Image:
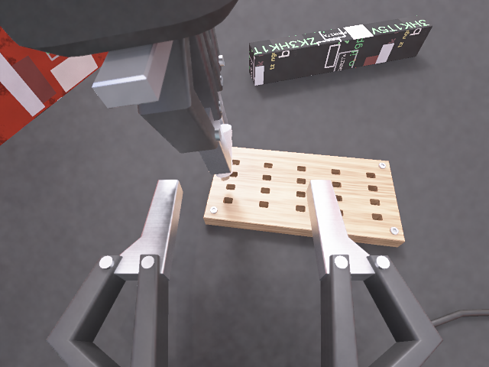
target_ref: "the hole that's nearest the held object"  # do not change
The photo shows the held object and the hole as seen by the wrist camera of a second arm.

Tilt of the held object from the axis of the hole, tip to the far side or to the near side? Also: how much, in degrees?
Can't tell exactly from this view: somewhere between 18.0 degrees to the near side and 14.0 degrees to the far side. A closer look or another angle would help.
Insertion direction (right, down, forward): [0.02, 0.55, 0.84]
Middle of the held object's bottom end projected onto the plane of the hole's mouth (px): (226, 186)
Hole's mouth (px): (230, 186)
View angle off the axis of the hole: 32.6 degrees
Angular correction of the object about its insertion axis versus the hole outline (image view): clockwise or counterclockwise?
clockwise
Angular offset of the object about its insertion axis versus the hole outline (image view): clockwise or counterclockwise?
counterclockwise
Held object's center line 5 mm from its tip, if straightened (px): (224, 174)
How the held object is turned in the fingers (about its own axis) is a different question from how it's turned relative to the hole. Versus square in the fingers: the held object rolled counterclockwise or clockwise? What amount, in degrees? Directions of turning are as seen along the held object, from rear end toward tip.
Can't tell exactly from this view: somewhere between 3.0 degrees clockwise and 30.0 degrees counterclockwise. I'd look again from closer, or from another side.
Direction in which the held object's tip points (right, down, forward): [-0.03, 0.49, 0.87]
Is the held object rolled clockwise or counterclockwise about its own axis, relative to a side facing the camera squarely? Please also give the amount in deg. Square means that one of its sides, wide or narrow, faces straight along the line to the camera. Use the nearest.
Hard to tell from this view: probably between 11.0 degrees clockwise and 22.0 degrees counterclockwise. I'd look again from closer, or from another side.
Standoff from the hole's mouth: 8.6 mm
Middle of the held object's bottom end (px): (224, 178)
